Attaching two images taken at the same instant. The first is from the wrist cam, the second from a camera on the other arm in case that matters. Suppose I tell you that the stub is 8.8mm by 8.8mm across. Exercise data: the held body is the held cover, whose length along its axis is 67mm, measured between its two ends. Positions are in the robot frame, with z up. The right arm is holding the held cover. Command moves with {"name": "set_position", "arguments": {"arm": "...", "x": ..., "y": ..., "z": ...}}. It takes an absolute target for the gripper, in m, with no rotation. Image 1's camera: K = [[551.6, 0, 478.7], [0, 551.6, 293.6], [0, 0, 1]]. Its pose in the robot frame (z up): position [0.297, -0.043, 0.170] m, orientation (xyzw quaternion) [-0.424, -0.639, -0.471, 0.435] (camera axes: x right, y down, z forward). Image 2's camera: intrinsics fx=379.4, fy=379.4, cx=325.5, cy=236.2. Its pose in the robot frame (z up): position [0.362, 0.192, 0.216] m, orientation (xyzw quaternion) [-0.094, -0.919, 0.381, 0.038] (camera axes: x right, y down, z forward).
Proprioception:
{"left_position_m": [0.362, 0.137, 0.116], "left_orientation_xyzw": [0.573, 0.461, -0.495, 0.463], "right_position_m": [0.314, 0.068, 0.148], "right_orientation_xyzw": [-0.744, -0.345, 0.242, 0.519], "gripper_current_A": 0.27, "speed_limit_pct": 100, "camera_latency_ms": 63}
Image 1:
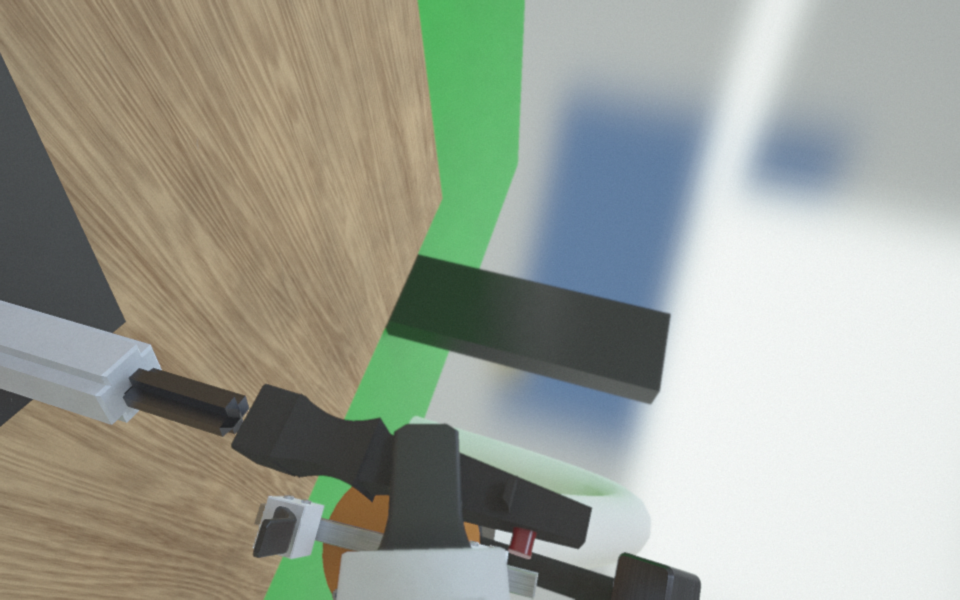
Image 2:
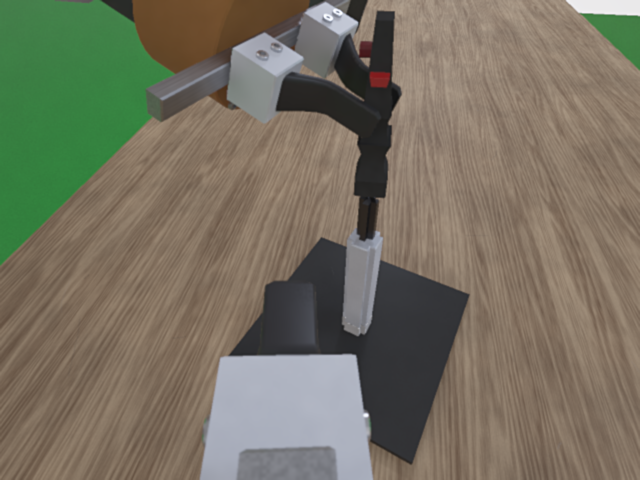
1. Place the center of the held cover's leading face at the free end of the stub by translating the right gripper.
{"name": "set_position", "arguments": {"arm": "right", "x": 0.314, "y": 0.068, "z": 0.144}}
